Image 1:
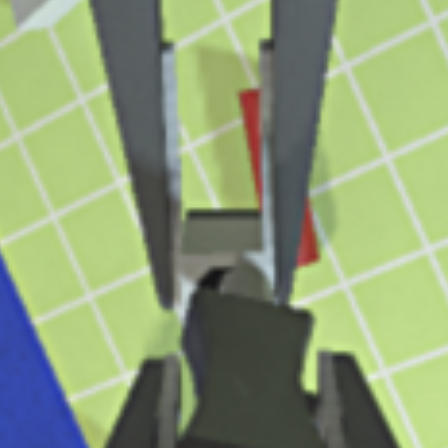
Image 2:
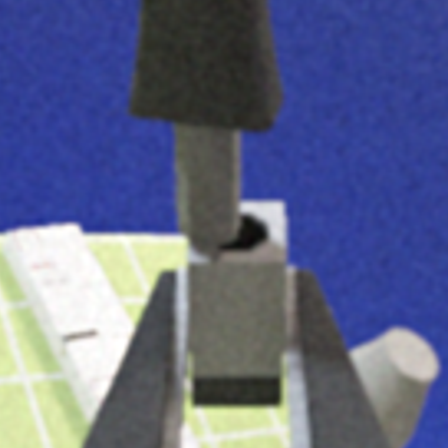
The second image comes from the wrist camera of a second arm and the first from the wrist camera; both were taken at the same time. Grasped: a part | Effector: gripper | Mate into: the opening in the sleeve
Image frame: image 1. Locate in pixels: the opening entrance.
(223, 293)
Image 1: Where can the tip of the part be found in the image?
(246, 288)
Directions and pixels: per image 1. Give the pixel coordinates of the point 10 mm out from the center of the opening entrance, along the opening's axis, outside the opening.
(222, 319)
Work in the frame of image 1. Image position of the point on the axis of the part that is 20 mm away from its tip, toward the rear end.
(247, 341)
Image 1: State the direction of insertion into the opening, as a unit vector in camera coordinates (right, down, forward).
[-0.04, -0.30, 0.95]
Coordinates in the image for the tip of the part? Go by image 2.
(209, 229)
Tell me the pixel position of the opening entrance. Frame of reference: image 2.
(236, 231)
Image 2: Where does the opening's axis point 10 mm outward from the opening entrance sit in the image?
(236, 159)
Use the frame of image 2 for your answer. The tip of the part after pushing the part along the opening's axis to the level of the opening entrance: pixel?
(209, 236)
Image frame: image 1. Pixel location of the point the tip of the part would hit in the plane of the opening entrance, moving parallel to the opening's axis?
(246, 285)
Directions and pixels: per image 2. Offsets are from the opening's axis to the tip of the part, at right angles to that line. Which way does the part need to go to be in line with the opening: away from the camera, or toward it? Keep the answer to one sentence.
It needs to go away from the camera.
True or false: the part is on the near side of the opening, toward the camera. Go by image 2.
True
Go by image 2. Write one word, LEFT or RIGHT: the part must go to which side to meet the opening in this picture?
RIGHT
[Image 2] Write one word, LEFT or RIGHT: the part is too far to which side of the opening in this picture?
LEFT
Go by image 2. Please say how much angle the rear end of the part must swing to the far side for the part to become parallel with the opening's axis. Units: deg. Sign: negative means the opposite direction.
0
